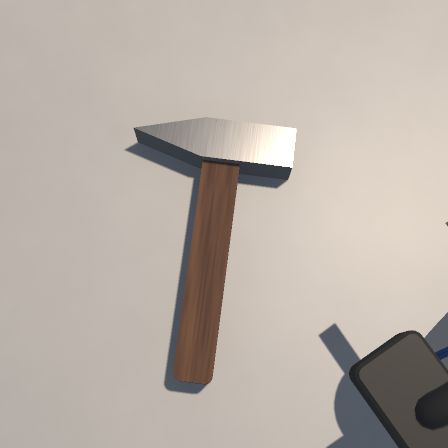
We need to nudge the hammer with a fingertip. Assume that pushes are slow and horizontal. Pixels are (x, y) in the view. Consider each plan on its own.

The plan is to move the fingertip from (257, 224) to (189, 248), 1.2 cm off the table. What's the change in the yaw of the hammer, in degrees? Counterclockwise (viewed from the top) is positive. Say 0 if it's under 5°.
-24

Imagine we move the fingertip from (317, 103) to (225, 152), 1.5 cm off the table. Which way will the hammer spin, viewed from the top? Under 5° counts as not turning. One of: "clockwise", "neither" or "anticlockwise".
clockwise

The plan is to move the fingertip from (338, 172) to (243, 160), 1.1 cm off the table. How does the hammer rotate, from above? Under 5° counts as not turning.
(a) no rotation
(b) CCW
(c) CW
a

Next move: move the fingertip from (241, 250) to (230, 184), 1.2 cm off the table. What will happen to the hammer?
It slides, and turns clockwise by about 10° (seen from above).

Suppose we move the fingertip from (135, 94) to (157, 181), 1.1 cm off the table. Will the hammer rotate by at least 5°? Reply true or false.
true

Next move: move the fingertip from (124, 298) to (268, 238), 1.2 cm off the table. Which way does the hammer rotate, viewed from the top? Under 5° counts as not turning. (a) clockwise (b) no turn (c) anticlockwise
c
